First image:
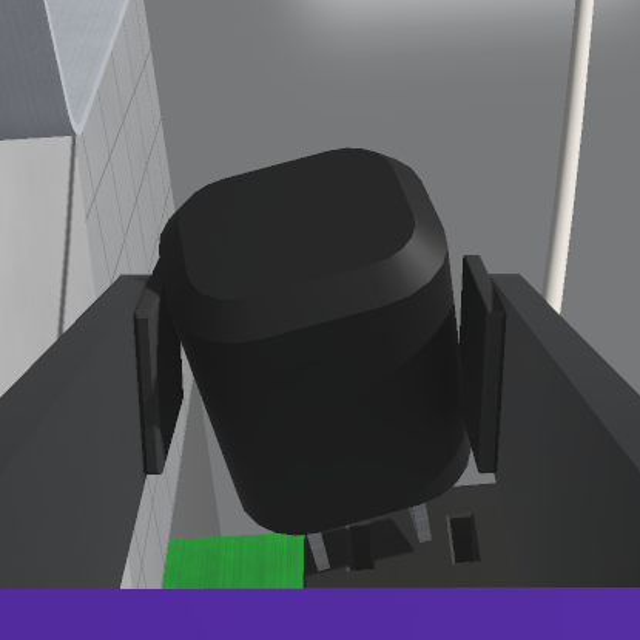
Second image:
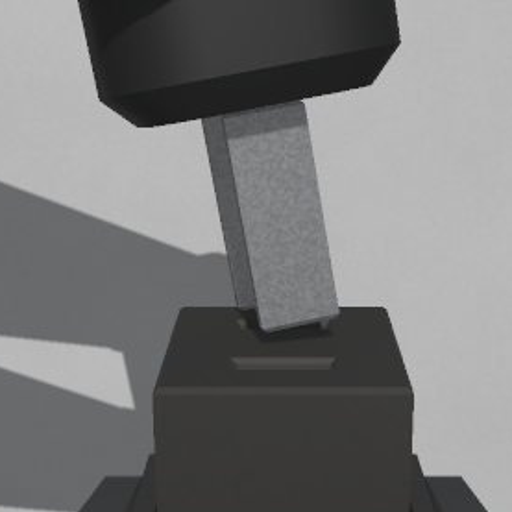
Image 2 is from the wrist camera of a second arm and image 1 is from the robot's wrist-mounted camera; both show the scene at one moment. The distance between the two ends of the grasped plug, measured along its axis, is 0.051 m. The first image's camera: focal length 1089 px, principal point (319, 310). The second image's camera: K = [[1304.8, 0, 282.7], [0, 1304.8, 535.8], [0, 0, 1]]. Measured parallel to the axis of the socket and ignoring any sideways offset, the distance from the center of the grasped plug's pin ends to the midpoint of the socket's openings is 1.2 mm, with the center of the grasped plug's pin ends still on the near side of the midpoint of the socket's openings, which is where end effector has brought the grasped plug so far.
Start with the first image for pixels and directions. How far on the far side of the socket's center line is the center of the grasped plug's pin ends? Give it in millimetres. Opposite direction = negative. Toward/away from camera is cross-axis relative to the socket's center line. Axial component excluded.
0.4

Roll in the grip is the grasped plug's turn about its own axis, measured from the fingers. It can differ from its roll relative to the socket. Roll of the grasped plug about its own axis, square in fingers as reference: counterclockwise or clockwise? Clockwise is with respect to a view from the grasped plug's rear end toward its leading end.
counterclockwise

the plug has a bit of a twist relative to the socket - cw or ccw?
ccw

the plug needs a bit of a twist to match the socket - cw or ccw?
cw

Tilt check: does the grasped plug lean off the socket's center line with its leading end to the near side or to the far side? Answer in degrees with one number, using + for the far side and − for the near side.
10

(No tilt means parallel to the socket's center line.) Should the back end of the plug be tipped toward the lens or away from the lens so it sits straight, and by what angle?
Away from the lens, 10°

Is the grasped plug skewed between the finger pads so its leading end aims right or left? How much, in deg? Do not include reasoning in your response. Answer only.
10° right
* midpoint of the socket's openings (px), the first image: (411, 541)
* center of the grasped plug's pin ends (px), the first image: (369, 536)
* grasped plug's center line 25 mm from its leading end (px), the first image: (337, 403)
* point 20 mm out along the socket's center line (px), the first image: (399, 415)
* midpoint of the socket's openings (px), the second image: (283, 342)
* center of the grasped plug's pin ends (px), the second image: (285, 313)
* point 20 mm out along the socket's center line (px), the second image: (283, 81)
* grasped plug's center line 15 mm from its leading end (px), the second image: (253, 130)
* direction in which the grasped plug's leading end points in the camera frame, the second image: [0.18, 0.93, 0.33]
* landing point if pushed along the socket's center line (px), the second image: (285, 327)
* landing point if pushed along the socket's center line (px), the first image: (370, 543)

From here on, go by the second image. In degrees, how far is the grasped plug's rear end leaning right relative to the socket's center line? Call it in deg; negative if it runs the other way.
-10

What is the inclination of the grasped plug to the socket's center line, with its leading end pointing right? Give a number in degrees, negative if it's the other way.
10
